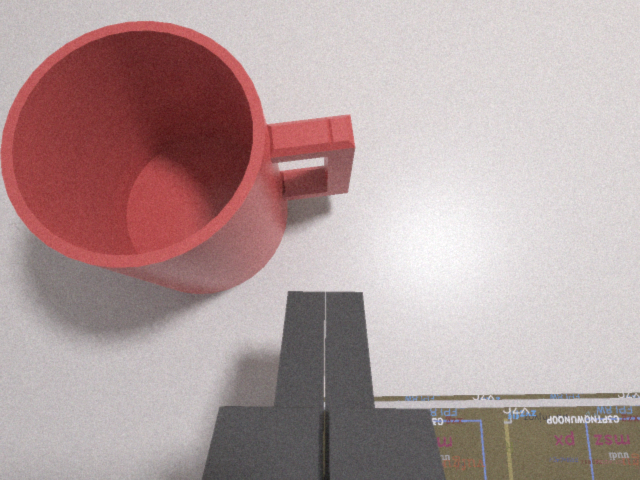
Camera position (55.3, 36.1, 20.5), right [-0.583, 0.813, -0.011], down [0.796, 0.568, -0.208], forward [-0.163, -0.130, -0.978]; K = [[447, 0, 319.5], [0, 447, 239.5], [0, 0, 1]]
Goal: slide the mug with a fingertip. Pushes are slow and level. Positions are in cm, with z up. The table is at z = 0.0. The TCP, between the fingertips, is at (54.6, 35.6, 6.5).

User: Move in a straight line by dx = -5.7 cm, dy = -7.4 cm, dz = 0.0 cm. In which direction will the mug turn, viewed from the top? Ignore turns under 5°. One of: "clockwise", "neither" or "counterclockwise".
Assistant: counterclockwise

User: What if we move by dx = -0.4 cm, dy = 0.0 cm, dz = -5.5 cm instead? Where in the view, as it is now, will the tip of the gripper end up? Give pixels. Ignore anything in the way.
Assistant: (329, 307)

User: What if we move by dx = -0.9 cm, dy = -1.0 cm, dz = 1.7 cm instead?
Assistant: (315, 255)

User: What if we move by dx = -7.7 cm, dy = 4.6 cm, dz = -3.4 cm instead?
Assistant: (532, 220)

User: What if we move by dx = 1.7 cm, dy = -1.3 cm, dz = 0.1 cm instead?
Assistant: (258, 325)

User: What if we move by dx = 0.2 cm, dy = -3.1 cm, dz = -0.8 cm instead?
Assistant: (245, 258)

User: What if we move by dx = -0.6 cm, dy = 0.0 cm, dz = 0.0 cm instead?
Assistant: (336, 290)

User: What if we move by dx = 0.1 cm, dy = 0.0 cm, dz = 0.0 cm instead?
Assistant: (322, 309)

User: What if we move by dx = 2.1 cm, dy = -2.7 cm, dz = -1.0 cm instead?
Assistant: (221, 310)
